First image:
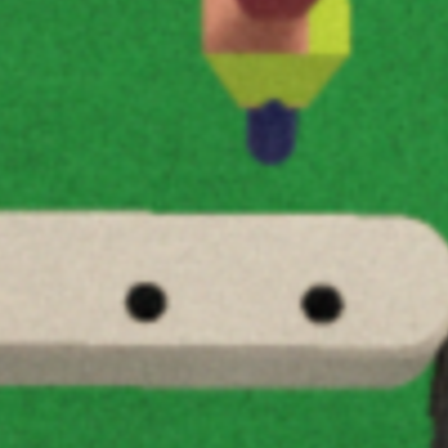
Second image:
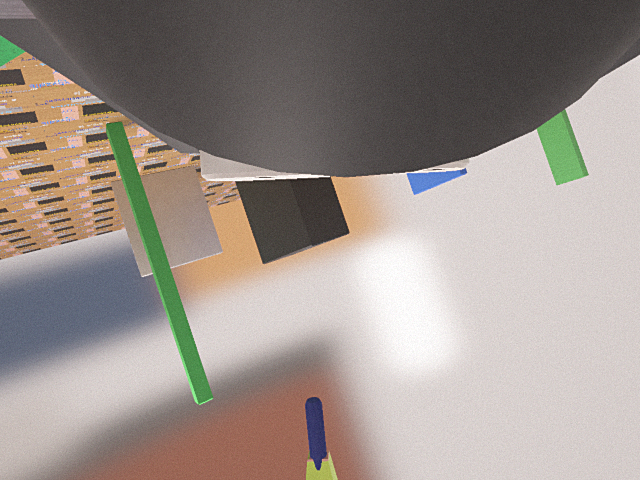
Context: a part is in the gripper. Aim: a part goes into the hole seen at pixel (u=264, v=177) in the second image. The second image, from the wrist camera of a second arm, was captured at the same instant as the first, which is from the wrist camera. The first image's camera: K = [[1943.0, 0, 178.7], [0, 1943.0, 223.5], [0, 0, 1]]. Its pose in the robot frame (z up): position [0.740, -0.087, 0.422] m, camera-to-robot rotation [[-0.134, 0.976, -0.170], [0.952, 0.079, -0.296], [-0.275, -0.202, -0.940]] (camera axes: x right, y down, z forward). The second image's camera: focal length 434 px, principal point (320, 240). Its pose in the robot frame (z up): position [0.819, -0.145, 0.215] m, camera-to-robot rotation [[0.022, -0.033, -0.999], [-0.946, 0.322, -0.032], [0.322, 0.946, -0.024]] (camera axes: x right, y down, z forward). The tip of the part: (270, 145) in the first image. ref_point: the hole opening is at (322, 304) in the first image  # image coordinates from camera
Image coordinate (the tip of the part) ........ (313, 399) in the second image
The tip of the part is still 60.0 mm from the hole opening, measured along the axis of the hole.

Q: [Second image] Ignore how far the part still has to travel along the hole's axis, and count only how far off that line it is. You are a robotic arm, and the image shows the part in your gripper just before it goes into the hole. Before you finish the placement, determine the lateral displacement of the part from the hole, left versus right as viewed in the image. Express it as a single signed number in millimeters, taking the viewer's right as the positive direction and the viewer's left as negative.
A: +10.0 mm
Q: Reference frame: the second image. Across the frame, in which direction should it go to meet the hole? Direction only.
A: left
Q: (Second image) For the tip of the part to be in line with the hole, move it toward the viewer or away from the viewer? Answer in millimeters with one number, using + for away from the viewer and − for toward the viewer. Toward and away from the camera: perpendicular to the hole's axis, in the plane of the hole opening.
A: 2.3
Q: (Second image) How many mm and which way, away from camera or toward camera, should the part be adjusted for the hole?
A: 2.3 mm away from the camera.
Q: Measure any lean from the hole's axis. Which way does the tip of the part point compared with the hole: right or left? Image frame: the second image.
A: Left
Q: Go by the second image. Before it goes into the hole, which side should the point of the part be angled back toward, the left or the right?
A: It should be angled back toward the right.
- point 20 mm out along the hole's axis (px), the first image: (338, 259)
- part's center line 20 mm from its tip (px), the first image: (273, 66)
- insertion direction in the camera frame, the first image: [-0.02, 0.29, 0.96]
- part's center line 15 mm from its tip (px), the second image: (318, 452)
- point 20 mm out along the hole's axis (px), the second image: (268, 253)
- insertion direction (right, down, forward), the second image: [-0.04, -1.00, -0.09]
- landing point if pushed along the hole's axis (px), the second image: (303, 175)
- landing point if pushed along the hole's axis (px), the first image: (238, 306)
